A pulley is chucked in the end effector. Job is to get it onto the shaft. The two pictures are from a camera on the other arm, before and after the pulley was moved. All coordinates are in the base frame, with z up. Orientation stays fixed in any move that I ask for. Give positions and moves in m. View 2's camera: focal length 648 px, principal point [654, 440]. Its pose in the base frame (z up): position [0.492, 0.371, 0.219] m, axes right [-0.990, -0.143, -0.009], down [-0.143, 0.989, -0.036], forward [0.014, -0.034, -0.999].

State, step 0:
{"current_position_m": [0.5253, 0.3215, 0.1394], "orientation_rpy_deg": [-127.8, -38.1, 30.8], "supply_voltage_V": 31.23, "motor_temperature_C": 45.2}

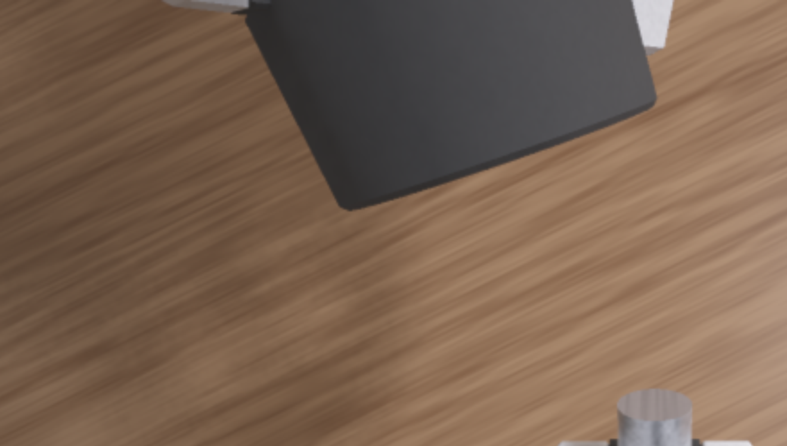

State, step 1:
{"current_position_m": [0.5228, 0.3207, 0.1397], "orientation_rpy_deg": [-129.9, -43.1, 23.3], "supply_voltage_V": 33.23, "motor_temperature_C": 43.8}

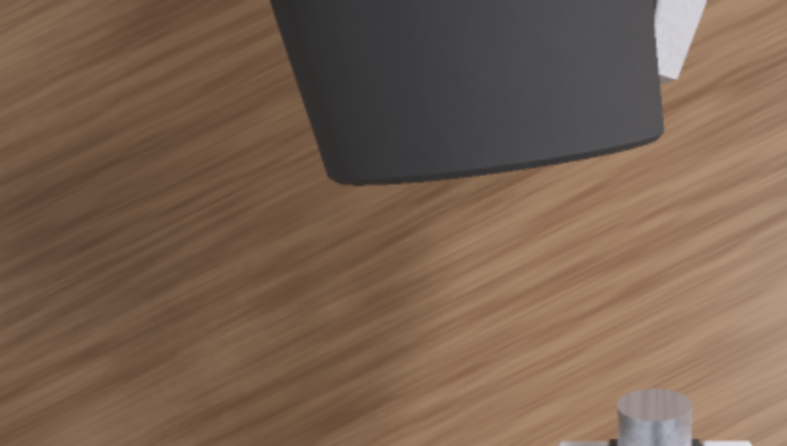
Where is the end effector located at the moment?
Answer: [0.5228, 0.3207, 0.1397]
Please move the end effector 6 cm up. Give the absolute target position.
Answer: [0.5228, 0.3207, 0.1997]
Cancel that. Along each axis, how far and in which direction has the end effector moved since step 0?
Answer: [-0.0025, -0.0008, 0.0003]
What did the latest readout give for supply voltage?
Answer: 33.23 V
